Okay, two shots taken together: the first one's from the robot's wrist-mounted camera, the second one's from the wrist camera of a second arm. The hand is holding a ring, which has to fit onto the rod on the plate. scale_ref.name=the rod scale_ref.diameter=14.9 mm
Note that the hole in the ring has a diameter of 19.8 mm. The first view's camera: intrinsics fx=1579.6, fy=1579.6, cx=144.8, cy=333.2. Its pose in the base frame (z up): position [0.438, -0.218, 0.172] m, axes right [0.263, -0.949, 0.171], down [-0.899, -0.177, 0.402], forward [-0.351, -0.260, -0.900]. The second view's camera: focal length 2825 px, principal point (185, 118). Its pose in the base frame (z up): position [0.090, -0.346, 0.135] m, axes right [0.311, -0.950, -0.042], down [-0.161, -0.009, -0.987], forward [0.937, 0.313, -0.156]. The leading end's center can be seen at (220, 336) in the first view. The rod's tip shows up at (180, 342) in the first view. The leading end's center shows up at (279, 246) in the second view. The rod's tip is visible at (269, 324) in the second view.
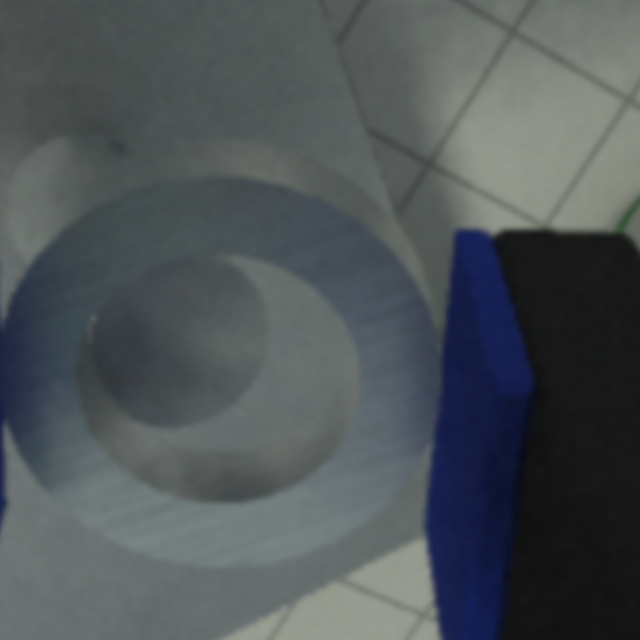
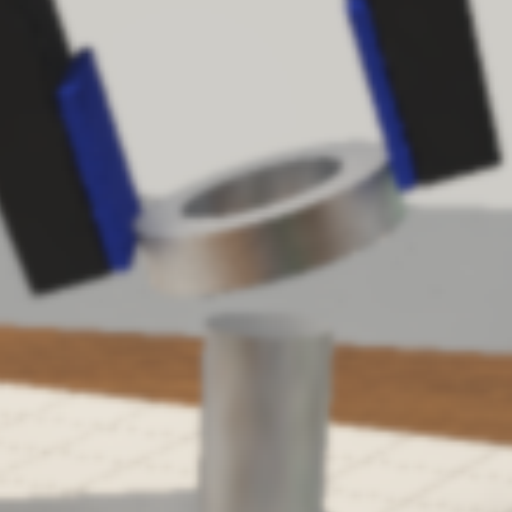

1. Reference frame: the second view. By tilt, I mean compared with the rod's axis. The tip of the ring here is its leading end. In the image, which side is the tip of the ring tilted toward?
Right

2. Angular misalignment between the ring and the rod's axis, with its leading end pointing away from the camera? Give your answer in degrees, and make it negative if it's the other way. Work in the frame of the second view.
5

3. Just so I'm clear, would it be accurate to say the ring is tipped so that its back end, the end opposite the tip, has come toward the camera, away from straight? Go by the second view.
Yes

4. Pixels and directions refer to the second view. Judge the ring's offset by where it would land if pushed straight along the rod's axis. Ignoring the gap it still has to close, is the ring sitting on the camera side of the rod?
No

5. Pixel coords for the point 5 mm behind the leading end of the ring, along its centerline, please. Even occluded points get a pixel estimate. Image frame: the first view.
(218, 368)

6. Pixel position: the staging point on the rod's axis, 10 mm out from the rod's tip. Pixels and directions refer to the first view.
(217, 393)

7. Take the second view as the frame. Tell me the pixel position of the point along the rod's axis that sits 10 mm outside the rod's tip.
(273, 238)

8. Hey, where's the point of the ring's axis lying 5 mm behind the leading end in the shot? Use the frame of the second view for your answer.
(266, 206)

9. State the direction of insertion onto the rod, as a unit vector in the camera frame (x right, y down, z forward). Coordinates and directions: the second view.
[-0.04, 0.99, 0.13]

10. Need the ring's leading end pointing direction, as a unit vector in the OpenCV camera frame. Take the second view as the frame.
[0.29, 0.94, 0.19]

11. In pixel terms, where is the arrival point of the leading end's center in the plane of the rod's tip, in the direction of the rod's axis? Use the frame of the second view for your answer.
(275, 318)

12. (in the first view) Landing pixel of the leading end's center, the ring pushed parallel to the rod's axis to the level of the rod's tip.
(188, 296)

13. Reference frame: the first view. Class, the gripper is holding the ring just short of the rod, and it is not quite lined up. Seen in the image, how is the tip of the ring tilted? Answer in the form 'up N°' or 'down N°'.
up 5°

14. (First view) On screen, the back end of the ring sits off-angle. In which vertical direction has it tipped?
Down
